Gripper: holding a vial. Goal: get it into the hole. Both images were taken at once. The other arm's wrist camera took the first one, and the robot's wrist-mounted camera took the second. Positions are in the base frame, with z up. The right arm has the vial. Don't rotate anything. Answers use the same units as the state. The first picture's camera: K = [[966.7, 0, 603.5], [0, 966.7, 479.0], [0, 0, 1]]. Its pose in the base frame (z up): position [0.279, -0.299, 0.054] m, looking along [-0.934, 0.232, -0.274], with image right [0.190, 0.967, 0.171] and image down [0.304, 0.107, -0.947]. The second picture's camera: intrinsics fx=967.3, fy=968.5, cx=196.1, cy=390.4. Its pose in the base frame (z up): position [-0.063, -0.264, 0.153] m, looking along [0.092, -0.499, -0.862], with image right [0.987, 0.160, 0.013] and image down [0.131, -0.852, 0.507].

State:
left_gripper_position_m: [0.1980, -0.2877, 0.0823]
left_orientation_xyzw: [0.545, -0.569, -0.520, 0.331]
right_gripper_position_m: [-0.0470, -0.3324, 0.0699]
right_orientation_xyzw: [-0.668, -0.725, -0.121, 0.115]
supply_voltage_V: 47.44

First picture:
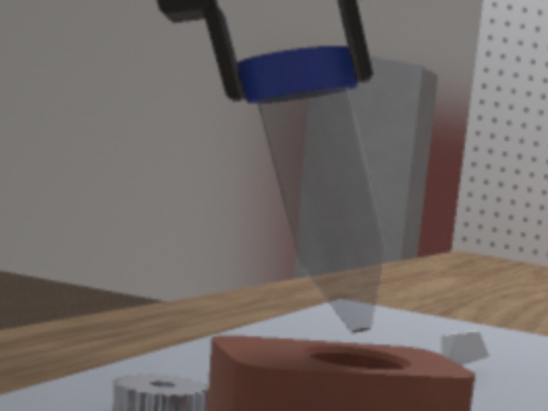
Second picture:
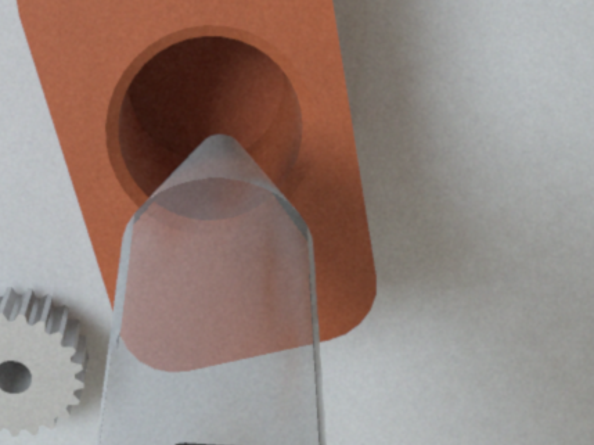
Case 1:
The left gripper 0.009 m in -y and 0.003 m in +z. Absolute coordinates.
[0.1980, -0.2967, 0.0853]
